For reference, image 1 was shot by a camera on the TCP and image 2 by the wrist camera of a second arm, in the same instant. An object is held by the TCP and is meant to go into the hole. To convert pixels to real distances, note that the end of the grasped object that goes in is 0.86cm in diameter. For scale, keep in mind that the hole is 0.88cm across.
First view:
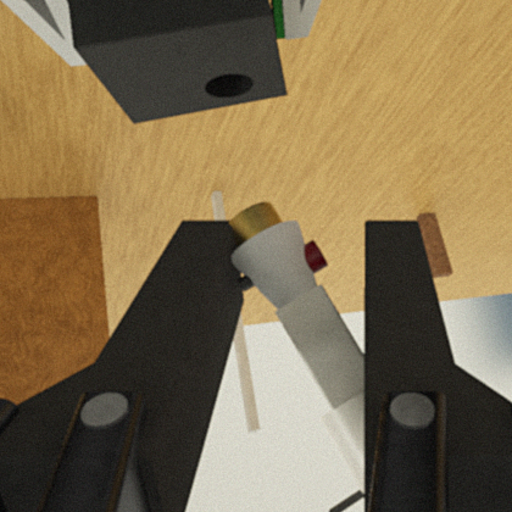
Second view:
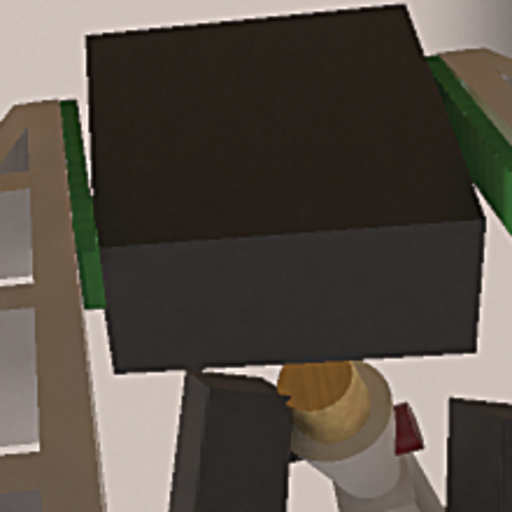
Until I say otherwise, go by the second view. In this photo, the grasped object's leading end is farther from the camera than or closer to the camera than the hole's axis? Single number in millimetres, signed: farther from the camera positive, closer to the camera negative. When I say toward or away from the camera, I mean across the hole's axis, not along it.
-2
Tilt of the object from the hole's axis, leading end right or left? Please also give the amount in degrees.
left, 19°
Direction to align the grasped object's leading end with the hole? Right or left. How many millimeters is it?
0 mm
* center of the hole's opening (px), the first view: [229, 86]
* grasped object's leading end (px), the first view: [249, 215]
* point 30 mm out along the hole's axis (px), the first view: [258, 243]
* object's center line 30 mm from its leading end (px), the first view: [340, 369]
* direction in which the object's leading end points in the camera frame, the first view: [-0.52, -0.82, 0.21]
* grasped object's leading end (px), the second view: [314, 377]
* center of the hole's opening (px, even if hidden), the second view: [312, 196]
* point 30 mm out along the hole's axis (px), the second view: [317, 394]
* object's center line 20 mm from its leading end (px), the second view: [376, 482]
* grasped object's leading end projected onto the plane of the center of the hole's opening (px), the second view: [309, 208]
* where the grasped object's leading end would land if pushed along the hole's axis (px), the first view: [225, 82]
